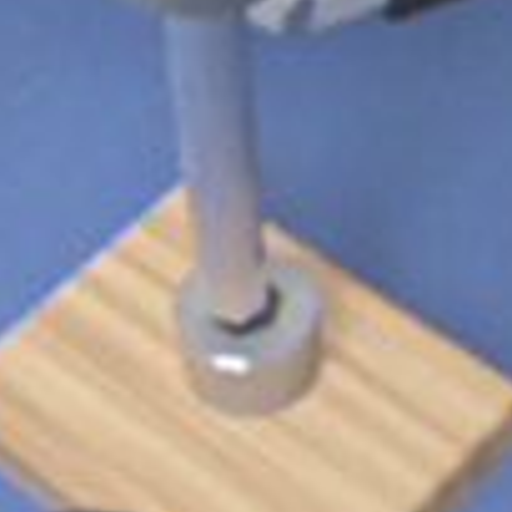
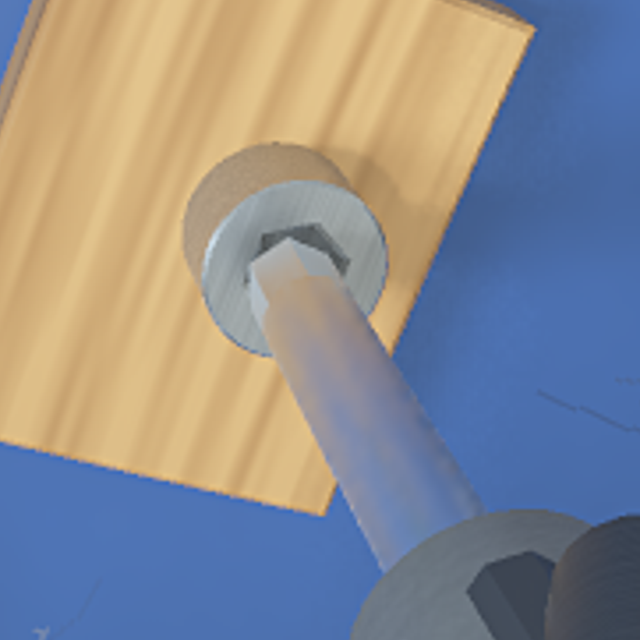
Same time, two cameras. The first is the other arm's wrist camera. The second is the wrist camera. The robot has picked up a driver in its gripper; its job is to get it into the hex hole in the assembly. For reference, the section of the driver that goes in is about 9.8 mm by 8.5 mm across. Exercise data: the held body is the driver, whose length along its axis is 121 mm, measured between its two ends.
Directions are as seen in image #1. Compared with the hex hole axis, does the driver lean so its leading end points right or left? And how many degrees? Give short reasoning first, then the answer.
Leading end at (233, 298)
50 mm back along its center line: (208, 38)
If it were straight, that would be at (196, 34)
The difference has a component of 11.4 px right
At about 8.5 px/mm, that's 11.4 / 8.5 = 1.3 mm
Its tail end leans asin(1.3 / 50) = 1° that way, so its leading end points left
Answer: Left, 1 deg
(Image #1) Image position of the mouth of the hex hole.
(244, 303)
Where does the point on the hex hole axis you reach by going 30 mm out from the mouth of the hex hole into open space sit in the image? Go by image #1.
(225, 157)
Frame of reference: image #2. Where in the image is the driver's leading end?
(287, 278)
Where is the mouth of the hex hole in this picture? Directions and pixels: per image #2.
(297, 272)
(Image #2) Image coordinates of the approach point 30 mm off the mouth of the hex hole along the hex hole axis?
(374, 399)
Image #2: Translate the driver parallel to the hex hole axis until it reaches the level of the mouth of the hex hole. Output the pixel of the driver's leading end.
(281, 267)
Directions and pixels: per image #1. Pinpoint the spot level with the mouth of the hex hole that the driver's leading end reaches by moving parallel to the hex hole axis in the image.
(234, 312)
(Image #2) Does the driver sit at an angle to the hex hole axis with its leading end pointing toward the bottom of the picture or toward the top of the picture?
Up
